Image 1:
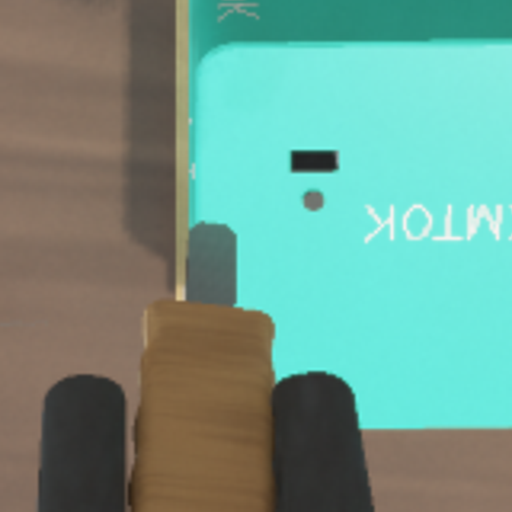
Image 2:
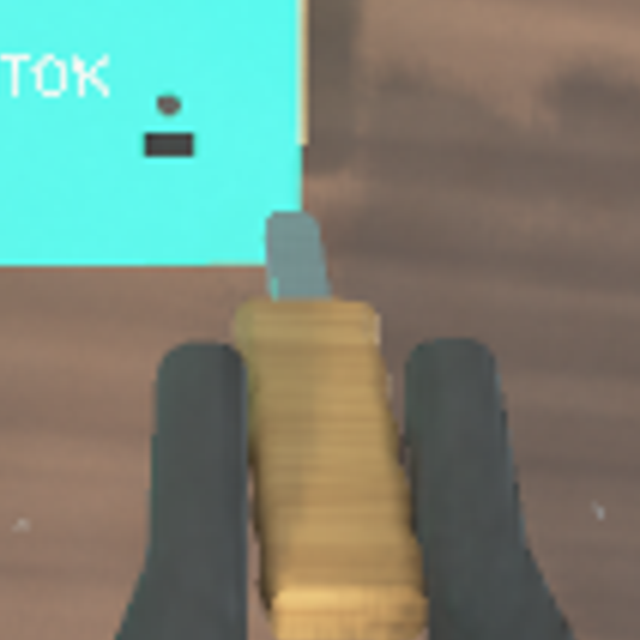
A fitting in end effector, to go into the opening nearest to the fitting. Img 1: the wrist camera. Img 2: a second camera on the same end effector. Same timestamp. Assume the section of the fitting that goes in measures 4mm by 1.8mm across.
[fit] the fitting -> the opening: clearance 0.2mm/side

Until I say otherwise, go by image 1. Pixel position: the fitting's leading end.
(212, 227)
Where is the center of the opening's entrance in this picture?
(314, 161)
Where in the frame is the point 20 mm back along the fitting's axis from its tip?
(206, 391)
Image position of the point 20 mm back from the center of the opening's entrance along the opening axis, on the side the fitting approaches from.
(338, 306)
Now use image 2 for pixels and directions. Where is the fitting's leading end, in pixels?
(288, 215)
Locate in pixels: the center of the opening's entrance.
(169, 145)
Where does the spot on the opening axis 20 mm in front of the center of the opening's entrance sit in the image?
(160, 307)
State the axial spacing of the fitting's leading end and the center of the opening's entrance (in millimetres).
9
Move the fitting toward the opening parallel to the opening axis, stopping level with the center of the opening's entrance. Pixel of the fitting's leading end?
(285, 143)
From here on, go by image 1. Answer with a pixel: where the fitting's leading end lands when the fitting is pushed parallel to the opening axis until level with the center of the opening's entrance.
(207, 163)
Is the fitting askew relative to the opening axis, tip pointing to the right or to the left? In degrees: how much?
4° right
